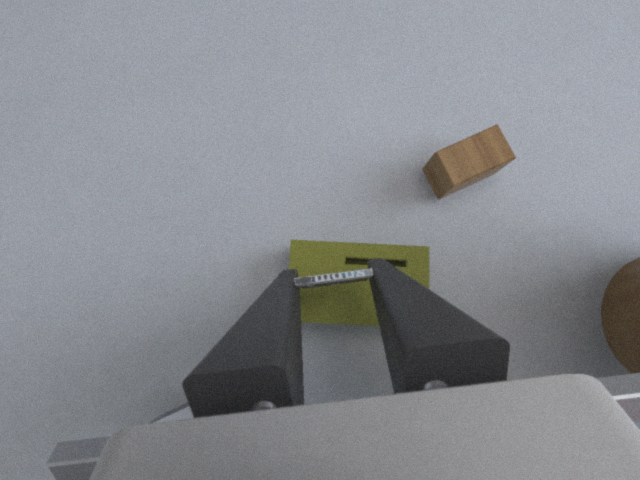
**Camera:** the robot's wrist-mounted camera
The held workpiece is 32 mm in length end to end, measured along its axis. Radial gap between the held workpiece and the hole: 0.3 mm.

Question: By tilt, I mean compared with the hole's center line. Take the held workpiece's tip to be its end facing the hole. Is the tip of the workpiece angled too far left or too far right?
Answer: Too far right

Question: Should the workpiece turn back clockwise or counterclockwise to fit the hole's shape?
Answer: clockwise

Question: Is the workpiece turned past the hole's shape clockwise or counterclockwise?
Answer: counterclockwise

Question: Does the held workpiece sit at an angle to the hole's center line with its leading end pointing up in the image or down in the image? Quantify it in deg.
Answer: up, 1°

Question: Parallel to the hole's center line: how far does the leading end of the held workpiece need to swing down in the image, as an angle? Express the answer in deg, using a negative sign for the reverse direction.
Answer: +1

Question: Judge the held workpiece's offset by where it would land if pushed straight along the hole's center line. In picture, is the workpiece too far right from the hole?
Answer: No

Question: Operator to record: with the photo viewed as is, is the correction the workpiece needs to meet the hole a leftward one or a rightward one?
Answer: Rightward

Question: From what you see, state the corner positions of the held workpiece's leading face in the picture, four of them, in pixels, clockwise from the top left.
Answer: x=302, y=283, x=365, y=275, x=366, y=280, x=303, y=288

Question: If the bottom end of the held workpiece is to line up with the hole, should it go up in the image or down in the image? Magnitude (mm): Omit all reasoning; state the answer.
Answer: up, 8.4 mm

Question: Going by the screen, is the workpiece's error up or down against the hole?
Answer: The error is down on the screen.

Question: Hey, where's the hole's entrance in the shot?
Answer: x=375, y=262

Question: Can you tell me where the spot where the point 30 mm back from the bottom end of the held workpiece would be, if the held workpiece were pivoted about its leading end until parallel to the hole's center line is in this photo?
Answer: x=338, y=276

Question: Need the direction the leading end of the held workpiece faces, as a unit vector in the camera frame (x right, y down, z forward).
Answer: [0.04, 0.15, 0.99]

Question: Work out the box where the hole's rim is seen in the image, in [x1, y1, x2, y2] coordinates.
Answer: [345, 257, 406, 266]

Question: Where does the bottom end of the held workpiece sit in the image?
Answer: x=334, y=282
